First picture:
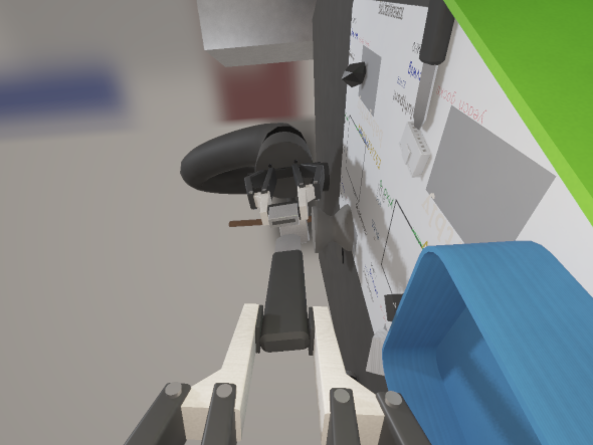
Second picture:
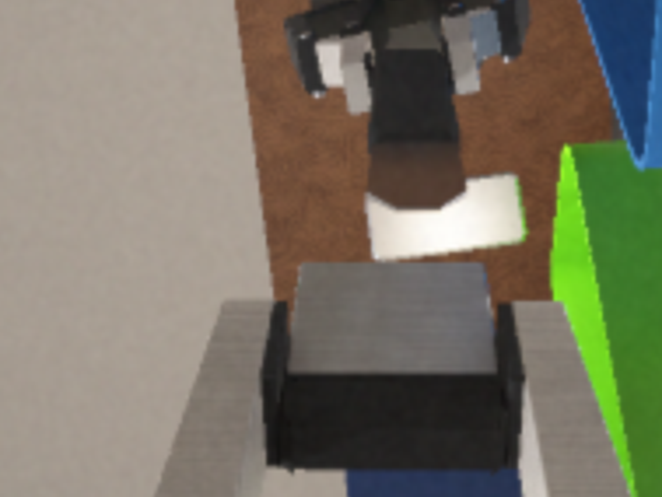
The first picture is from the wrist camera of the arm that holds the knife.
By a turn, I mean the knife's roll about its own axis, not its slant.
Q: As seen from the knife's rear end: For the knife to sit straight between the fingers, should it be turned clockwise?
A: Yes
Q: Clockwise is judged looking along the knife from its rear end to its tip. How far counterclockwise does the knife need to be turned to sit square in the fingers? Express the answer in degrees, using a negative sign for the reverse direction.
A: -10
